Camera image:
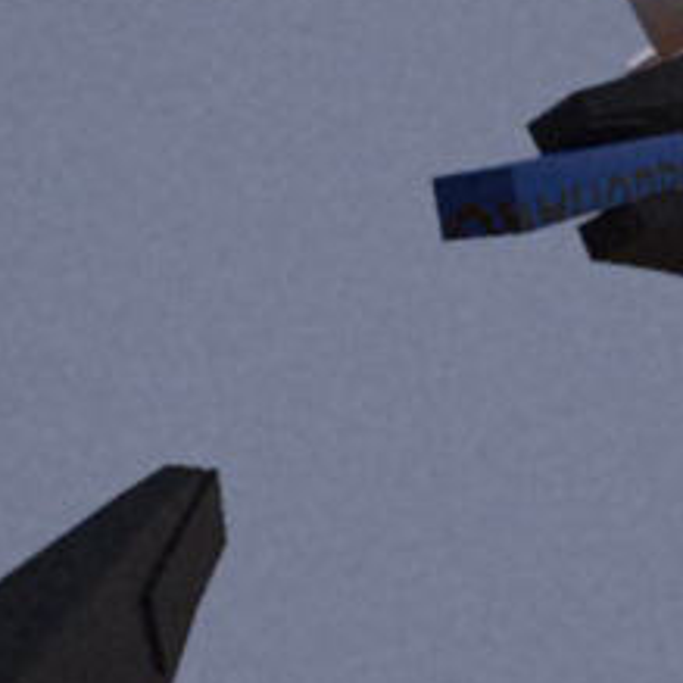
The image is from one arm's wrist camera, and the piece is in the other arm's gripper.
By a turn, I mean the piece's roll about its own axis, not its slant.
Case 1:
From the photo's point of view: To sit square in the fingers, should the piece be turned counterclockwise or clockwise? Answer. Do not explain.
Counterclockwise
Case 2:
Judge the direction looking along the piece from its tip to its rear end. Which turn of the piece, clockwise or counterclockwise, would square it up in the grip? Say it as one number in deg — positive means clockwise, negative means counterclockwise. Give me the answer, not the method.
-21
